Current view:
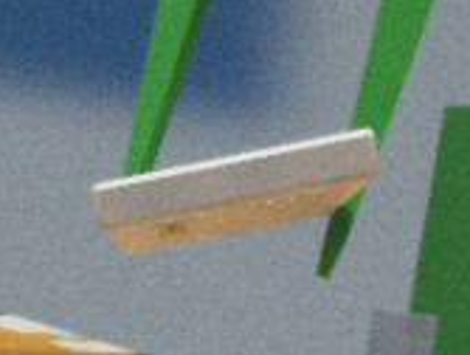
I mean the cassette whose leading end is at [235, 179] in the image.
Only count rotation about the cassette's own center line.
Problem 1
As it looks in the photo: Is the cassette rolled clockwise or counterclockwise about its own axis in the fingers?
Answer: counterclockwise
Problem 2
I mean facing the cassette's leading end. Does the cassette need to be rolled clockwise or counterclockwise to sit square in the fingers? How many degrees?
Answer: clockwise, 26°
